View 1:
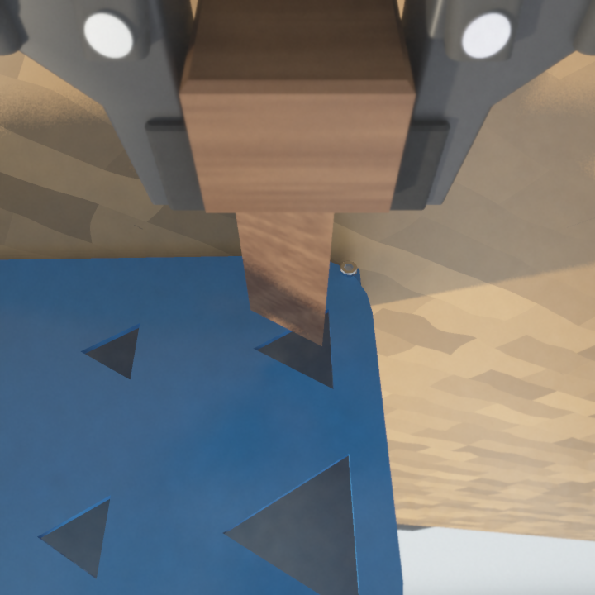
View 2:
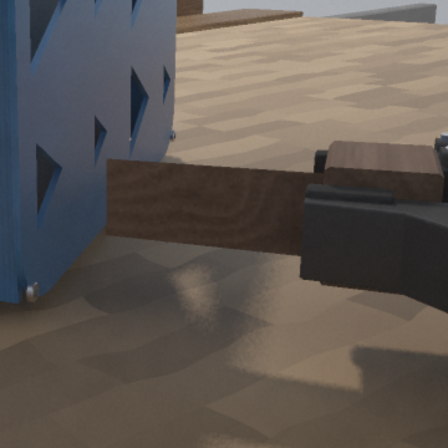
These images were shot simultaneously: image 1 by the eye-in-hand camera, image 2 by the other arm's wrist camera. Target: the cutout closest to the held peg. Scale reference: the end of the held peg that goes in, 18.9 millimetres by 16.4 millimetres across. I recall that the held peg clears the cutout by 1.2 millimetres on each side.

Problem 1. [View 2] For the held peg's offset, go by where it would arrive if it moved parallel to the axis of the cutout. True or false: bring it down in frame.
False
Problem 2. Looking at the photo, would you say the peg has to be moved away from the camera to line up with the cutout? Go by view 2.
No
